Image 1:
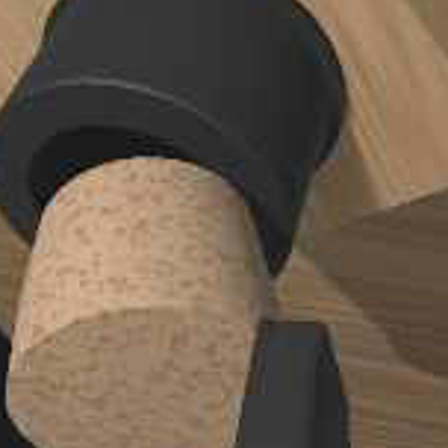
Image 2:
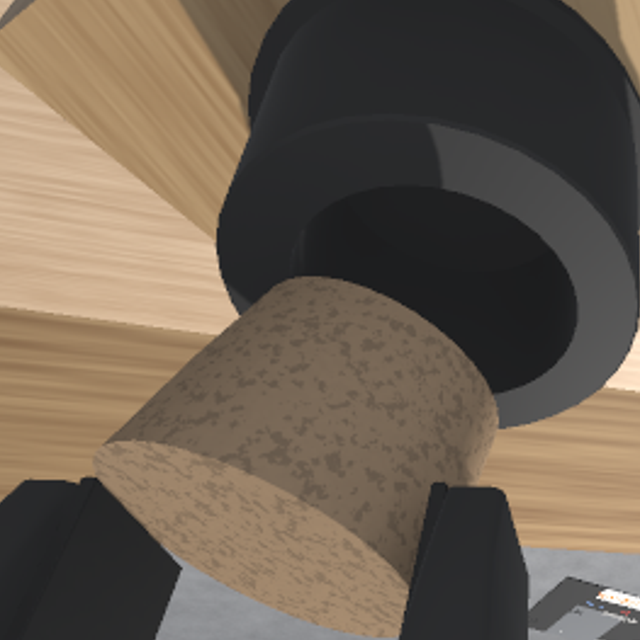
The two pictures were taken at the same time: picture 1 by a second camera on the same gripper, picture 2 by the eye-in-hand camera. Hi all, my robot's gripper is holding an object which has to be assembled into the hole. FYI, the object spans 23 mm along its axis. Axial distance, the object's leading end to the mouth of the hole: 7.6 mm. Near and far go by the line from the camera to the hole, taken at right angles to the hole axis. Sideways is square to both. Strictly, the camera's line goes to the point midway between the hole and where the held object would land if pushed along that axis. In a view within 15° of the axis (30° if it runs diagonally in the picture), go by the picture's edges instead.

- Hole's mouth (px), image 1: (131, 210)
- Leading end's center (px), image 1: (146, 241)
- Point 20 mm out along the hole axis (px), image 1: (79, 337)
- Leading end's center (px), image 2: (381, 377)
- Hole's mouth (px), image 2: (438, 305)
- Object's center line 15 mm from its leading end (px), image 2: (308, 485)
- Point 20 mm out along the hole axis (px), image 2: (416, 450)
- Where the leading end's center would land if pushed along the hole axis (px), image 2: (391, 326)
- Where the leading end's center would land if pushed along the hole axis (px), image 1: (164, 195)
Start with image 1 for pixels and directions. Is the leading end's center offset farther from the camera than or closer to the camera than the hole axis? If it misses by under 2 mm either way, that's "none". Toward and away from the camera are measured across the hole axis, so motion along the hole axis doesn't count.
Closer
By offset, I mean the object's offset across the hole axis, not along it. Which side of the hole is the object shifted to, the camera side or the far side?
The camera side, 6 mm.
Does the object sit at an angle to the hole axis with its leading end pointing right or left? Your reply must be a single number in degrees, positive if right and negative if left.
-16.4
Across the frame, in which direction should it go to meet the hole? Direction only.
left
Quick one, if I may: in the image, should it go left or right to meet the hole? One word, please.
left
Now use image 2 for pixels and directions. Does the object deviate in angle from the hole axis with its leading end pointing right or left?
Right
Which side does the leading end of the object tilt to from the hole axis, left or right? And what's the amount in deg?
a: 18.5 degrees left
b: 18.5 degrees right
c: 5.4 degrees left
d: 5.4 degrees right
b
